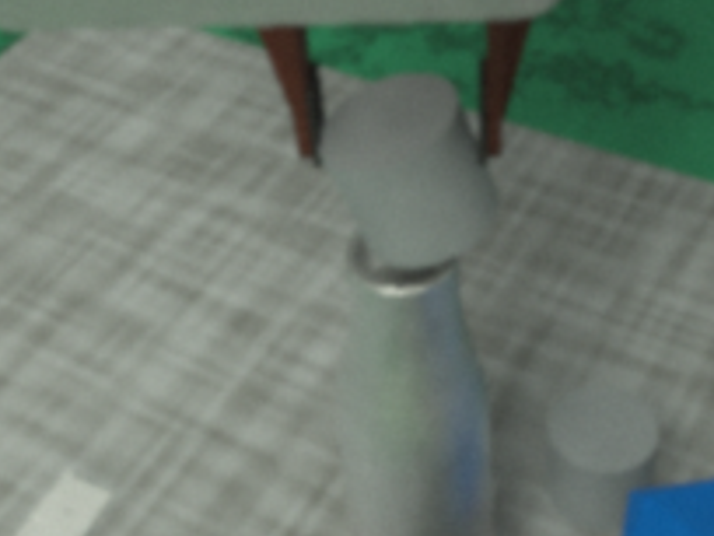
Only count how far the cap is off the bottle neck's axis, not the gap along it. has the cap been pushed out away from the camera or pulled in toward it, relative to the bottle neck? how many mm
pushed out away from the camera, 3 mm

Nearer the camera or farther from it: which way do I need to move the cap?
Nearer the camera.

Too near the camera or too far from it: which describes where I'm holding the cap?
Too far from it.

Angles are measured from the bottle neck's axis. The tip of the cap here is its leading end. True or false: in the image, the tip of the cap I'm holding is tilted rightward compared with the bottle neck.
True

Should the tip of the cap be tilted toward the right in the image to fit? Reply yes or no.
no

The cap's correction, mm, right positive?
-6 mm

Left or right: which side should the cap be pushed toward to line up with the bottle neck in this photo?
left

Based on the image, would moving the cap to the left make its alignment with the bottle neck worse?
No
